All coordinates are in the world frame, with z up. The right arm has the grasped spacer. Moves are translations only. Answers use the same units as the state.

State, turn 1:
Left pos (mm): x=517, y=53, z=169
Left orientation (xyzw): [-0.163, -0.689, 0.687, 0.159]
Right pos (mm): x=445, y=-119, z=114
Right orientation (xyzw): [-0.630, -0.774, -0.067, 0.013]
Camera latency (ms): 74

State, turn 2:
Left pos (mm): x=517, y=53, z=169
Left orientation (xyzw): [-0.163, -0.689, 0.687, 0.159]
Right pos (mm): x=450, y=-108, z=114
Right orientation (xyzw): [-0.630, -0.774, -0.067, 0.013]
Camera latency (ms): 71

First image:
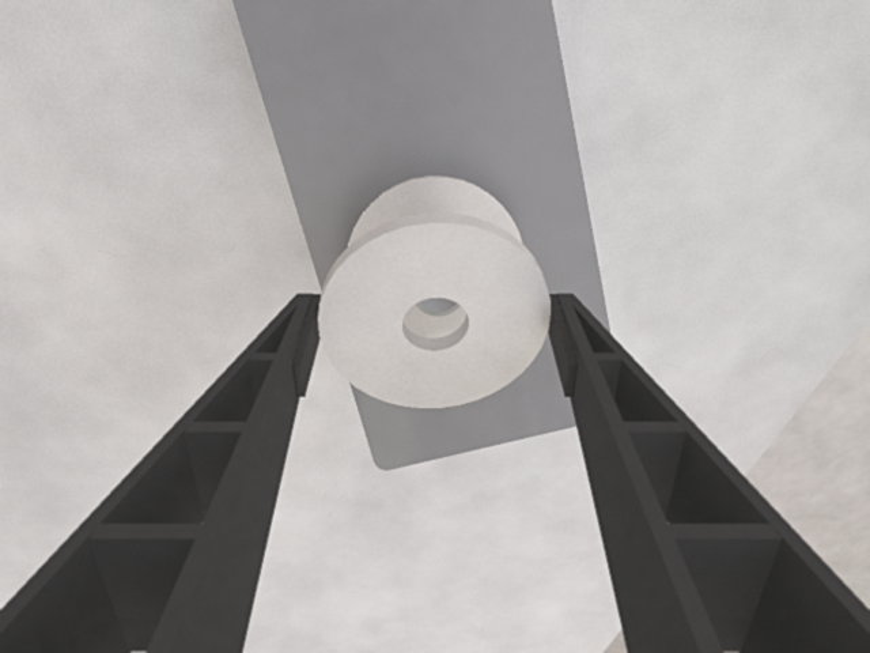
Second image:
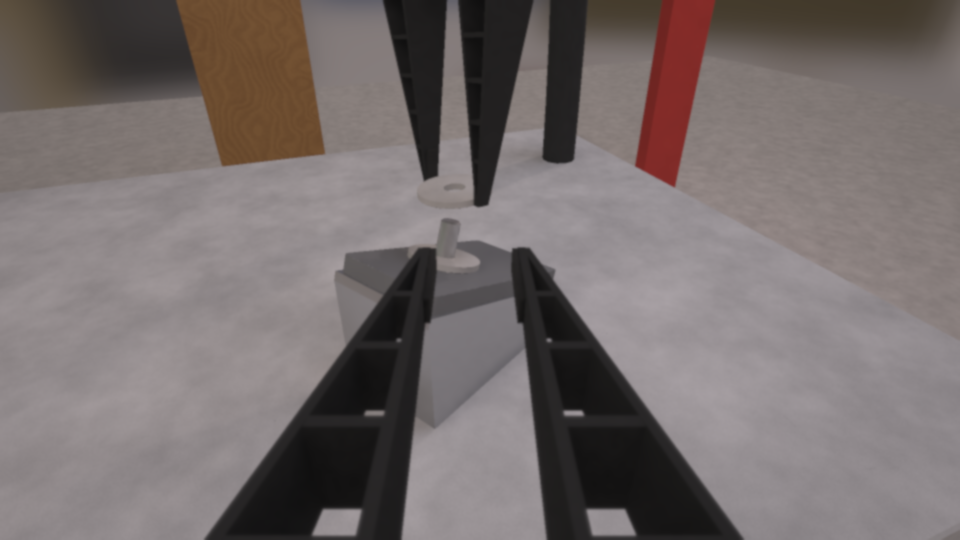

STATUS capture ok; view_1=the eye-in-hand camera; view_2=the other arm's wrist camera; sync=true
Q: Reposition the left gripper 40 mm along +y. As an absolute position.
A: x=517, y=93, z=169

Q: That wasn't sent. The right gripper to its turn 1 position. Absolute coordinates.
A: x=445, y=-119, z=114
